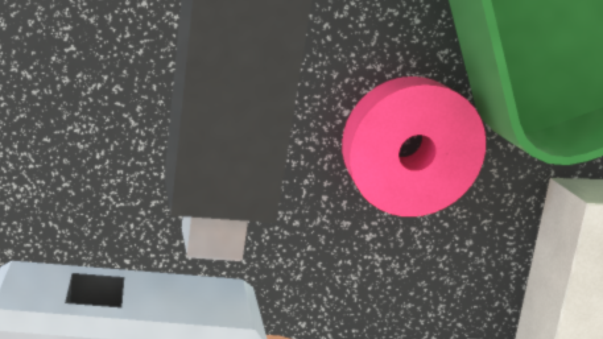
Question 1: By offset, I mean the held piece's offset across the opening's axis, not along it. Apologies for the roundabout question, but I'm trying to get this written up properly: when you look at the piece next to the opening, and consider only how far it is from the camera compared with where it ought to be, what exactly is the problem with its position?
It's too far from the camera
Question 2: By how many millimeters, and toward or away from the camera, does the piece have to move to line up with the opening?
1.1 mm toward the camera.
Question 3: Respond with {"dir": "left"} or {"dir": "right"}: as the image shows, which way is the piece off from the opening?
{"dir": "right"}
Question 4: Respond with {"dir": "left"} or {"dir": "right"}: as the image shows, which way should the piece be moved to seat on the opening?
{"dir": "left"}
